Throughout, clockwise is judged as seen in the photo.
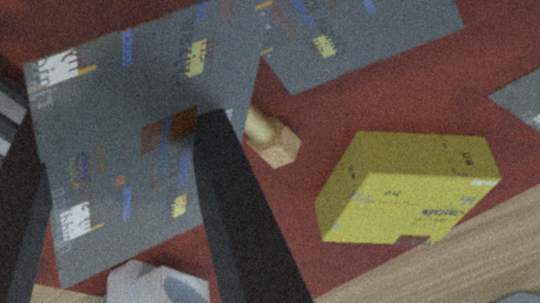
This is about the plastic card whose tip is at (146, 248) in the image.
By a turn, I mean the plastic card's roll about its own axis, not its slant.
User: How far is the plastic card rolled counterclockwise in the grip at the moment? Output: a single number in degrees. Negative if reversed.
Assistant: +28
